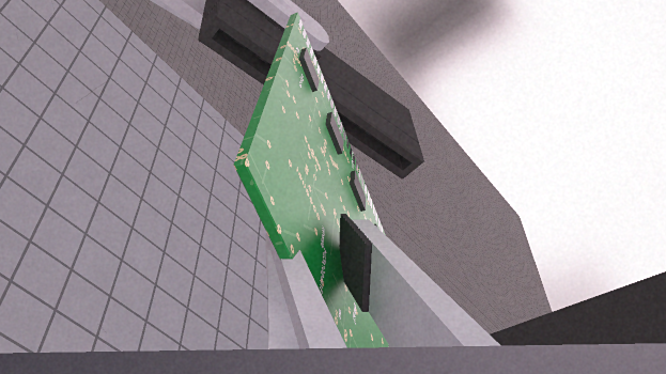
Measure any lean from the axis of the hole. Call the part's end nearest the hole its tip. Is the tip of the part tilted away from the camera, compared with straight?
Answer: Yes
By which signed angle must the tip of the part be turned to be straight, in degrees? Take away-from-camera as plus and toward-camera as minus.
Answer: -9.3°
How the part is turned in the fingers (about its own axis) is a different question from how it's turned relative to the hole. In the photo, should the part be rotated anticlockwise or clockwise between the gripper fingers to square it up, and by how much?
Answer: It should be rotated 25.3° clockwise between the fingers.
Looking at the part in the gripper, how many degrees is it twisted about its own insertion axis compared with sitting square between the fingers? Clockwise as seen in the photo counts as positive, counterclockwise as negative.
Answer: -25.3°
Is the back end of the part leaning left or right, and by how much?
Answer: Left, 6.2°
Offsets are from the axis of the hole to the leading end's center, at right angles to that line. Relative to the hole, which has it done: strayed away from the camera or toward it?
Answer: away
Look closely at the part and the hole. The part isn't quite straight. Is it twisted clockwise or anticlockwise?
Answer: clockwise
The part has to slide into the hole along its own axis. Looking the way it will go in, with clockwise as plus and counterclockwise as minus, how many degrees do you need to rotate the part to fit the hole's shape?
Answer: -28.0°
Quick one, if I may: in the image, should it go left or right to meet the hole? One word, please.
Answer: left
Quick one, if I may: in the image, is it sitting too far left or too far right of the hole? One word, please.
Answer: right
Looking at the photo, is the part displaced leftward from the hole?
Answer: No
